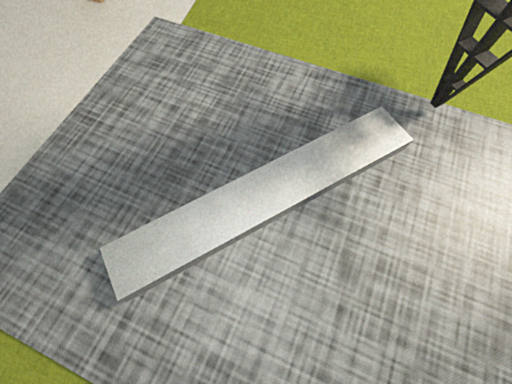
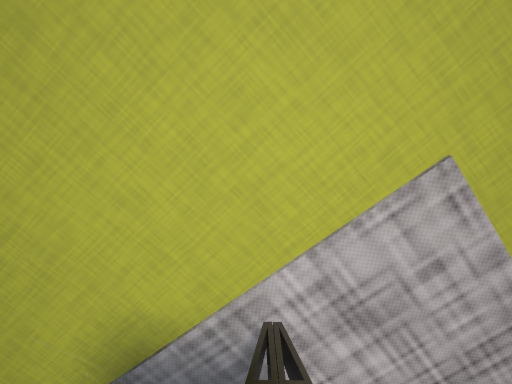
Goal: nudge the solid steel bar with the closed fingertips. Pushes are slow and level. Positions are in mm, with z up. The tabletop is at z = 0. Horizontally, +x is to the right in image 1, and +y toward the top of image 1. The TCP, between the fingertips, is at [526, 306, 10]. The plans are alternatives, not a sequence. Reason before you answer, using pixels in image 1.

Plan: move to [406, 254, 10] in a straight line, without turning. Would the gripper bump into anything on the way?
Path of the gripper's tip: [436, 103] to [309, 153]
Height above the table: 10 mm to 10 mm
After 45 mm, a finger hits the solid steel bar at [395, 121].
Answer: Yes.

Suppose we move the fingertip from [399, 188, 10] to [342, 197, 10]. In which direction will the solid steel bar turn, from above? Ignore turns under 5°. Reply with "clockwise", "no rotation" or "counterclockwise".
Center of mass: [268, 193]
Path: [305, 229] to [229, 217]
Looking along the push, its line passes 26 mm left of the center of mass.
Pushing on the left turns it clockwise.
Answer: clockwise

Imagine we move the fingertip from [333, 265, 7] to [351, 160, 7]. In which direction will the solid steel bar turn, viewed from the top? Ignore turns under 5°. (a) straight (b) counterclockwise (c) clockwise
Center of mass: [268, 193]
Path: [221, 144] to [241, 268]
Looking along the push, its line passes 30 mm right of the center of mass.
Pushing on the right turns it counterclockwise.
Answer: b

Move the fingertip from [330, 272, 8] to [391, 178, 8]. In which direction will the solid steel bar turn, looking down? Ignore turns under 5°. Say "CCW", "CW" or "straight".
Center of mass: [268, 193]
Path: [218, 137] to [295, 242]
Looking along the push, its line passes 6 mm right of the center of mass.
Pushing on the right turns it counterclockwise.
Answer: CCW

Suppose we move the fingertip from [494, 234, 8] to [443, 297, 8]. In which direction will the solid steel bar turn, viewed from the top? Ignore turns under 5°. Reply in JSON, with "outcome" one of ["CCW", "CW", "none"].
Center of mass: [268, 193]
Path: [418, 175] to [345, 113]
Looking along the push, its line passes 104 mm right of the center of mass.
Pushing on the right turns it counterclockwise.
Answer: {"outcome": "CCW"}

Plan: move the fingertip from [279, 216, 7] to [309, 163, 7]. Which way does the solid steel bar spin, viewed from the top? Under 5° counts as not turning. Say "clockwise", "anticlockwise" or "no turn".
Center of mass: [268, 193]
Path: [151, 197] to [182, 264]
Looking along the push, its line passes 82 mm right of the center of mass.
Pushing on the right turns it counterclockwise.
Answer: anticlockwise
